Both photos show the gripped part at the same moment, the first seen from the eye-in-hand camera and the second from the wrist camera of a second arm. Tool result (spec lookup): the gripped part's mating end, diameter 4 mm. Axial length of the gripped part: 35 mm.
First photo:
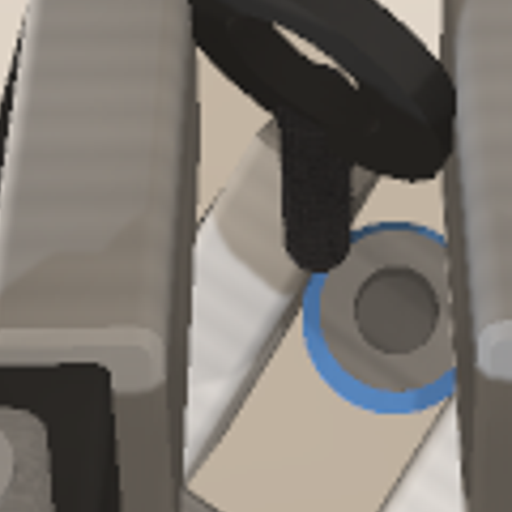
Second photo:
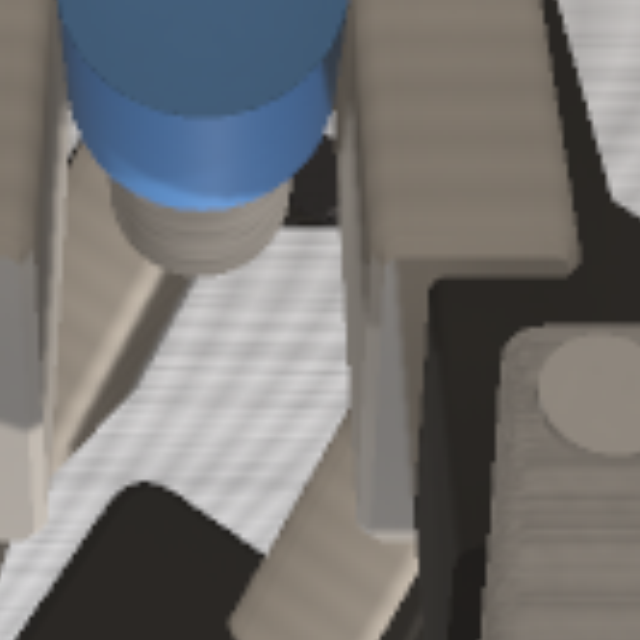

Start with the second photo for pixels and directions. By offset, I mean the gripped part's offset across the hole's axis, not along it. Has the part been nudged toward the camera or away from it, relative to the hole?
Away from it
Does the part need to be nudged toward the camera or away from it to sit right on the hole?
Toward it
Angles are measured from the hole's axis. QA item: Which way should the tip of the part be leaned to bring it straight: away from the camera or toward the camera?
The tip should be leaned 14° away from the camera.
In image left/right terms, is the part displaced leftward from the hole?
No
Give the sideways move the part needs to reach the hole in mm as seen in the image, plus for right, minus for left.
-5.8 mm
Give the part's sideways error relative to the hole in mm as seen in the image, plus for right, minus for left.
+5.8 mm
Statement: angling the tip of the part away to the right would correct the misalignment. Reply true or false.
true
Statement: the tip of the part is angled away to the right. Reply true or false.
false
